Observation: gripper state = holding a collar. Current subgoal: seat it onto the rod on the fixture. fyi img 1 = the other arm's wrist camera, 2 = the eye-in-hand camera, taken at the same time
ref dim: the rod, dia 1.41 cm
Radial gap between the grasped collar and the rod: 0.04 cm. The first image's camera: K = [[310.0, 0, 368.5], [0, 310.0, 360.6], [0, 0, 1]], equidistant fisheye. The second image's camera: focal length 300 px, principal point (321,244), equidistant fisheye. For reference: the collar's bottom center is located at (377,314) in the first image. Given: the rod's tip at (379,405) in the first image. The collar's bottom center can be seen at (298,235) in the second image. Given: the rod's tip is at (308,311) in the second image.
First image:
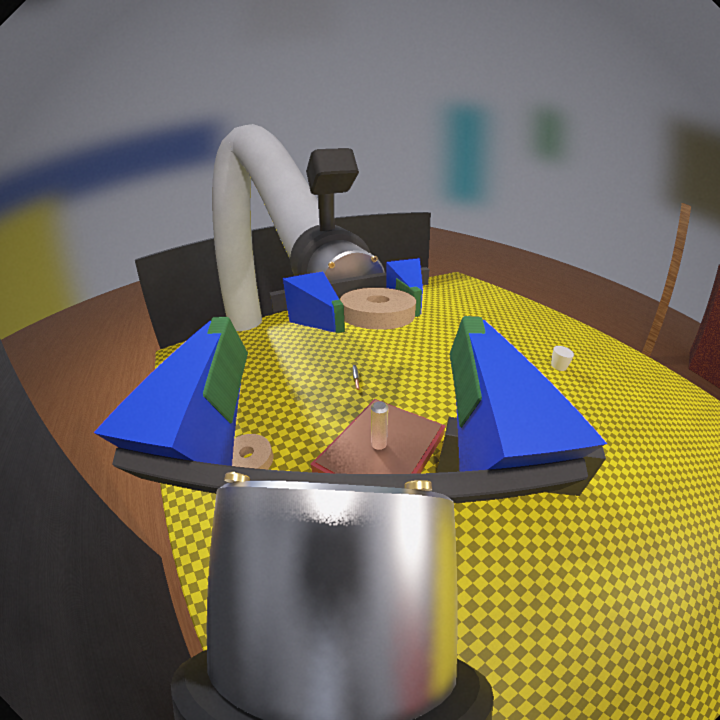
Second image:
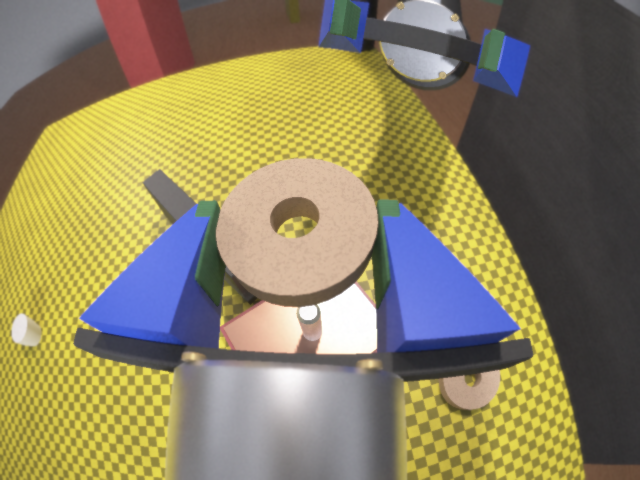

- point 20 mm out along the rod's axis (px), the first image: (379,385)
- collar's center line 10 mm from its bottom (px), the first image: (378,300)
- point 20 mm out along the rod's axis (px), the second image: (305,299)
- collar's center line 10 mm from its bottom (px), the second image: (294,218)
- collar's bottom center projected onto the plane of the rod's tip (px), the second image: (312,311)
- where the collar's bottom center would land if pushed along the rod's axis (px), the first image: (377,406)
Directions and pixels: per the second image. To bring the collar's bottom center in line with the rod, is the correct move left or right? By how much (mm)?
left, 2 mm
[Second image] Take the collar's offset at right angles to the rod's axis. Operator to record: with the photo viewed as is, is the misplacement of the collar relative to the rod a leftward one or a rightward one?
Rightward
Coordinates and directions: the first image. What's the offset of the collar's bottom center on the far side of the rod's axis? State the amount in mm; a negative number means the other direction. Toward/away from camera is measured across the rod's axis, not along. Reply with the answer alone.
-1
